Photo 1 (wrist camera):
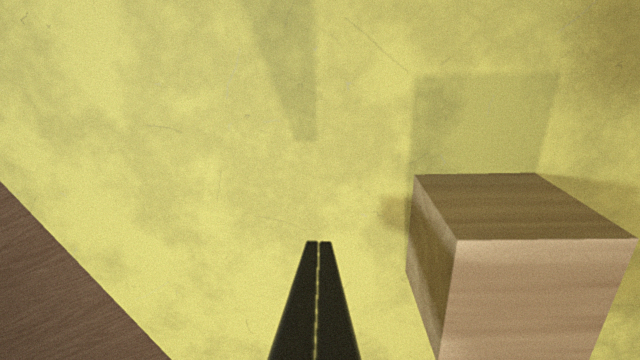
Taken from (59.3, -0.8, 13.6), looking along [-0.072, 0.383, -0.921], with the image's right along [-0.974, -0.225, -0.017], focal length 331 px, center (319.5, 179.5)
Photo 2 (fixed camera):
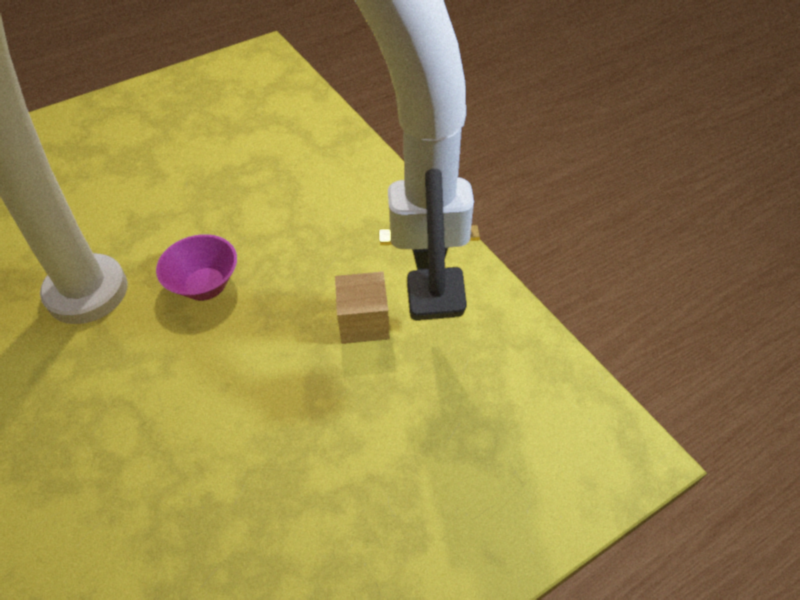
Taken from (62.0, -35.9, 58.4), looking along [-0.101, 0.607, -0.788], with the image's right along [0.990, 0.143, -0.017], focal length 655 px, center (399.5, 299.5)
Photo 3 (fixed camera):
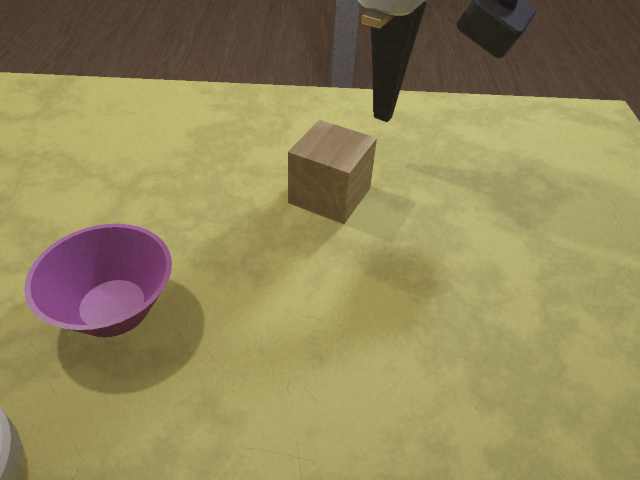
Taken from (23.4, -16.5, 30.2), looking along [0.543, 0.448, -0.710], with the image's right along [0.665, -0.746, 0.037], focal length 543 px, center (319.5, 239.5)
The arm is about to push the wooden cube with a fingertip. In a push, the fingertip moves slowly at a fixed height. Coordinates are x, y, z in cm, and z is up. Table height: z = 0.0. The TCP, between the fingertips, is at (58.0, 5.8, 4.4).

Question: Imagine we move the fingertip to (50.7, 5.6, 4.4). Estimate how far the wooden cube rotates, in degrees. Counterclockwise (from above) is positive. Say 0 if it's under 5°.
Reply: 0

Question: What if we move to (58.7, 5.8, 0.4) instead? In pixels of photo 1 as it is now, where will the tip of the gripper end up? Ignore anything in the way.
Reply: (304, 200)

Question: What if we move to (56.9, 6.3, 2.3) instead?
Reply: (344, 241)
